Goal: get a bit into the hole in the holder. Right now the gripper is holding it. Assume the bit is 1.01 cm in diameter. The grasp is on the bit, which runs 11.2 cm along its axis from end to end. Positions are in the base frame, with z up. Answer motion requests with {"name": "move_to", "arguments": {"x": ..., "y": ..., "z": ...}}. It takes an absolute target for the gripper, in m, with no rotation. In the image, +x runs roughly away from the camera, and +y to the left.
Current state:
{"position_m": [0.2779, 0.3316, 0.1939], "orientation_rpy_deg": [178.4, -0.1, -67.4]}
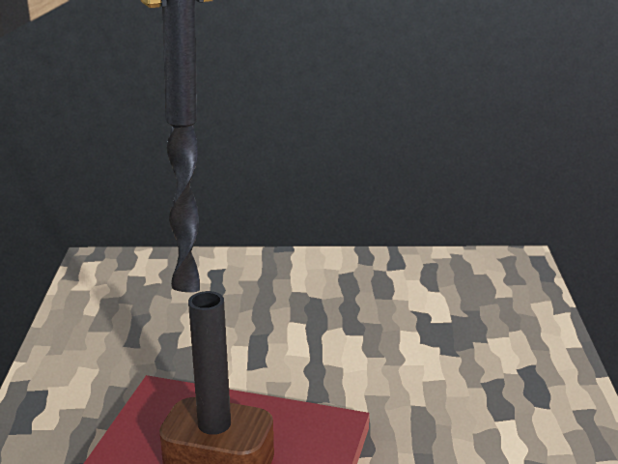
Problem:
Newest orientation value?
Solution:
[178.4, -0.1, -67.4]

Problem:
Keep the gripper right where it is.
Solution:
{"name": "move_to", "arguments": {"x": 0.2779, "y": 0.3316, "z": 0.1939}}

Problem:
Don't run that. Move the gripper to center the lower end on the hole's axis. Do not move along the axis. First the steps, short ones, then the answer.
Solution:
Now at [0.2779, 0.3316, 0.1939]
Move by [0.0060, -0.0064, 0.0000]
x: 0.2779 + 0.0060 = 0.2839
y: 0.3316 - 0.0064 = 0.3252
z: 0.1939 + 0.0000 = 0.1939
Final answer: {"name": "move_to", "arguments": {"x": 0.2839, "y": 0.3252, "z": 0.1939}}
